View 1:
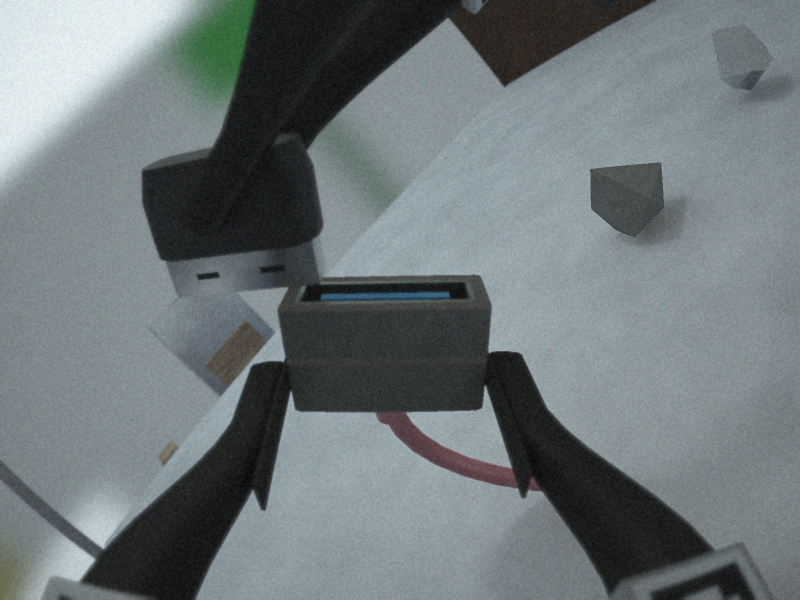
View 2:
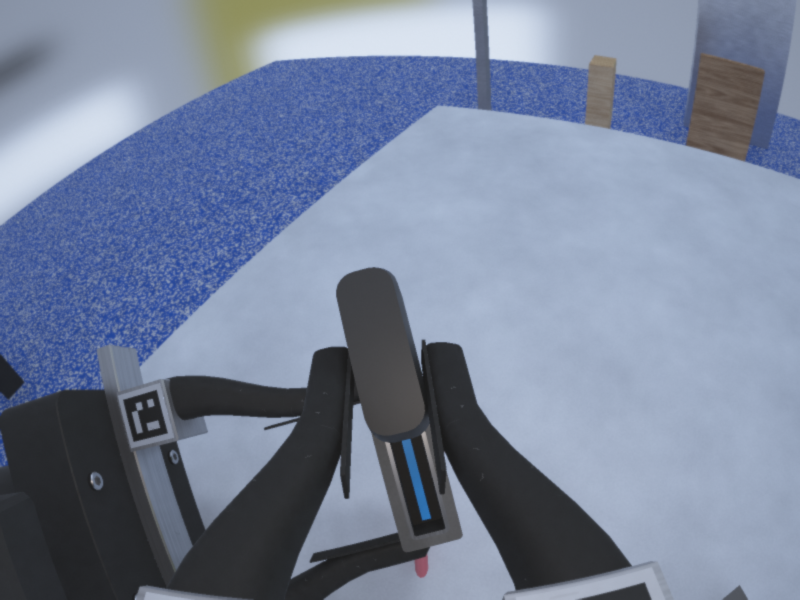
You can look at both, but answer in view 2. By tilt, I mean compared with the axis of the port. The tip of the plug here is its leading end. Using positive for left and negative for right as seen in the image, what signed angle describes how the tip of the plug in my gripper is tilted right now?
-6°
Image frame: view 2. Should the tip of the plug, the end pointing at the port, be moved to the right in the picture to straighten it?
No
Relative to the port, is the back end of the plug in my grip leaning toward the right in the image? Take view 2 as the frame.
No
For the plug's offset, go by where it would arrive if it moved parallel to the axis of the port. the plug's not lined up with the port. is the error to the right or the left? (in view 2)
to the left
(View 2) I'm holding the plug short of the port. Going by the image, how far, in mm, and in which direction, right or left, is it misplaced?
4.8 mm, left
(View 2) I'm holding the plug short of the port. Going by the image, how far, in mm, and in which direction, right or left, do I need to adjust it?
4.8 mm, right
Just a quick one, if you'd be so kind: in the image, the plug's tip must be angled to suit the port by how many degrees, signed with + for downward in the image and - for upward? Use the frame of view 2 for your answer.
-3°
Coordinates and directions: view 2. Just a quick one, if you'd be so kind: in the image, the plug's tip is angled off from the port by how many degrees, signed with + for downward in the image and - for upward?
+3°
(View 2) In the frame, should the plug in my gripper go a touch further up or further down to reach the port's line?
down
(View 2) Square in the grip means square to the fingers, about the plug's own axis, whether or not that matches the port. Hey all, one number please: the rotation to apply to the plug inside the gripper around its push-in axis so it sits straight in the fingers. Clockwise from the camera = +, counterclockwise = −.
11°
